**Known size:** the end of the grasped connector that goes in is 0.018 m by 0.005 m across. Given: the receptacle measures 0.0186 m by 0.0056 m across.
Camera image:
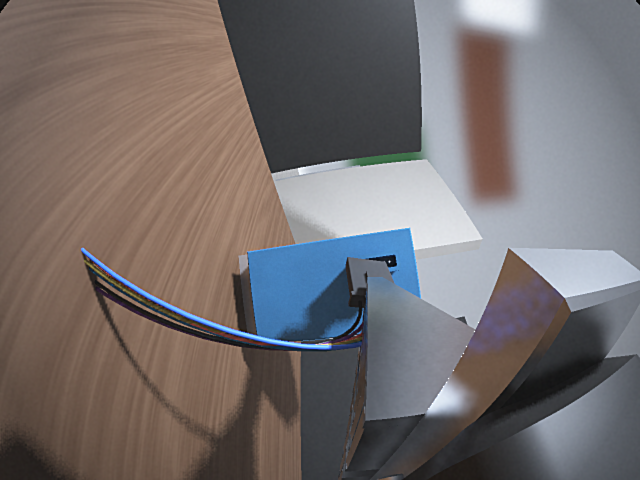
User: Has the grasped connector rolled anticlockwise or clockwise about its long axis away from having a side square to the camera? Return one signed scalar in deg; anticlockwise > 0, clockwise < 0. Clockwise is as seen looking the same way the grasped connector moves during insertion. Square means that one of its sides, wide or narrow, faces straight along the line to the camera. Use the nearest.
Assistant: -28
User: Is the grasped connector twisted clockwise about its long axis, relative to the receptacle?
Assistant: yes
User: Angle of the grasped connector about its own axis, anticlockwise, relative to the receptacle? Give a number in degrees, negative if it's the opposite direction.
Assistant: -18
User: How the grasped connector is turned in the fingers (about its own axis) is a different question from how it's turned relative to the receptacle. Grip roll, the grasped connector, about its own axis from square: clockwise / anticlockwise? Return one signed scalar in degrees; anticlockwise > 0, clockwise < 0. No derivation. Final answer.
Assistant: -8
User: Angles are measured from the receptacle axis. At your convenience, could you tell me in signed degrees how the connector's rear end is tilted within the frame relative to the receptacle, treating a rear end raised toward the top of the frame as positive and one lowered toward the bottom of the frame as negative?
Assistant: -34°
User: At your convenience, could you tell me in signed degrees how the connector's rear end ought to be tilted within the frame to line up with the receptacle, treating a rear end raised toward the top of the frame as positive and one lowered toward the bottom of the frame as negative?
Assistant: +34°
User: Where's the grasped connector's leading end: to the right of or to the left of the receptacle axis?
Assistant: left
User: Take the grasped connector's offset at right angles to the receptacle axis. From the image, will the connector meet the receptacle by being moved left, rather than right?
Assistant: No
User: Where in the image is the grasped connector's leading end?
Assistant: [365, 263]
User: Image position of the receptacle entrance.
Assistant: [376, 263]
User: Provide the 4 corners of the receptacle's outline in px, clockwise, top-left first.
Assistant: [356, 260], [395, 254], [397, 266], [357, 272]
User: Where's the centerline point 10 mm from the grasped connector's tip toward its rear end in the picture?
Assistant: [369, 276]
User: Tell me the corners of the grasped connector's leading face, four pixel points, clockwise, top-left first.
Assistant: [347, 256], [385, 261], [383, 271], [345, 266]
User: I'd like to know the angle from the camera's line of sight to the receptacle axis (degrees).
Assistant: 7
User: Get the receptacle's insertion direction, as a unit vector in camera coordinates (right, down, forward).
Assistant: [0.12, 0.12, 0.98]
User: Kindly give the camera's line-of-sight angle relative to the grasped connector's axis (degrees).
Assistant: 31
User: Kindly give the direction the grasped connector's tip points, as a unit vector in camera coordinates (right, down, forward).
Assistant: [0.00, -0.45, 0.89]
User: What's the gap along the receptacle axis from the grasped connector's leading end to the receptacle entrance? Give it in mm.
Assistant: Can't tell exactly when looking along the axis: roughly 0 to 12 mm. A side view would settle it.
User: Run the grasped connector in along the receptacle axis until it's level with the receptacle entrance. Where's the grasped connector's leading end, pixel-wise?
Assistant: [365, 264]
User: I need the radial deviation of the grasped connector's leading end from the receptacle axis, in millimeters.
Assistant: 5.4
